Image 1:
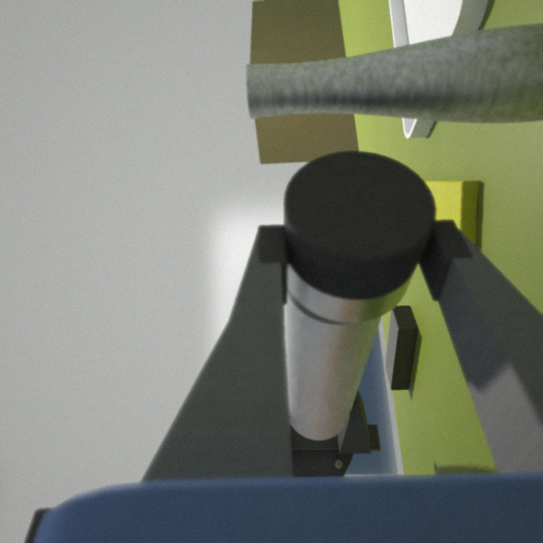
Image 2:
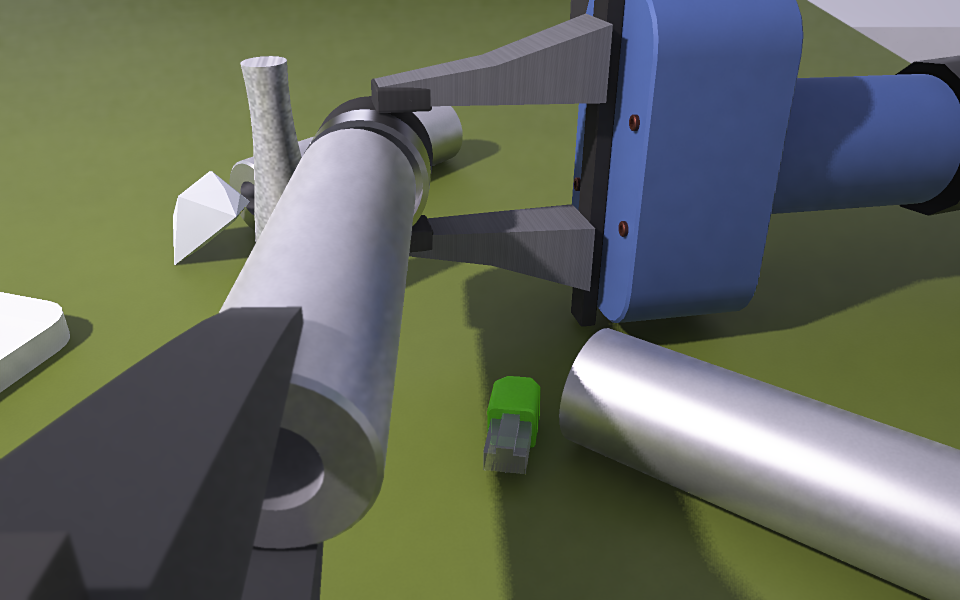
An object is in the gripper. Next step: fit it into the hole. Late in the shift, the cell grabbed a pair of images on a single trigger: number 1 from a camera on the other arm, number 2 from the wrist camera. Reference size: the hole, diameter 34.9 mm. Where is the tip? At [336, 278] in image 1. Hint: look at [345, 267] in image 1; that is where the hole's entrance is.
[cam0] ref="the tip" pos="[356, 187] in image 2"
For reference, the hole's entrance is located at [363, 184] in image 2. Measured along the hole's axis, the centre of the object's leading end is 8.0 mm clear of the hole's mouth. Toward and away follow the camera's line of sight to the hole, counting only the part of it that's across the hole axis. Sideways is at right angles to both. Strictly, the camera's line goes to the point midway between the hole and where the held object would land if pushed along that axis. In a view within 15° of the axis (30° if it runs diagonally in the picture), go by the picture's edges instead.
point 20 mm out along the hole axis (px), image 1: [339, 301]
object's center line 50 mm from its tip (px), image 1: [326, 348]
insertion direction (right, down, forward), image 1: [-0.03, -0.58, -0.81]
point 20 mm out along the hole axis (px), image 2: [355, 208]
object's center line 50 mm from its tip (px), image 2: [333, 261]
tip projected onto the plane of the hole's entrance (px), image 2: [359, 178]
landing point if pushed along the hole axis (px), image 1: [339, 264]
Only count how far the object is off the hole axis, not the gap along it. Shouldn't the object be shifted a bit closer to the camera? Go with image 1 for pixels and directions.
Yes
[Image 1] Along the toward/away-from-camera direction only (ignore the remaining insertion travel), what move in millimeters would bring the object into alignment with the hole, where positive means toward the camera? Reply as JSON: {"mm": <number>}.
{"mm": 1}
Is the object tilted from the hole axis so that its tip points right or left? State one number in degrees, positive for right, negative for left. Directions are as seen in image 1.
-1
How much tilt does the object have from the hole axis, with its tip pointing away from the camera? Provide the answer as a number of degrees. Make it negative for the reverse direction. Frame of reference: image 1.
+1
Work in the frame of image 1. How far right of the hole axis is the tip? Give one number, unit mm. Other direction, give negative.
-2
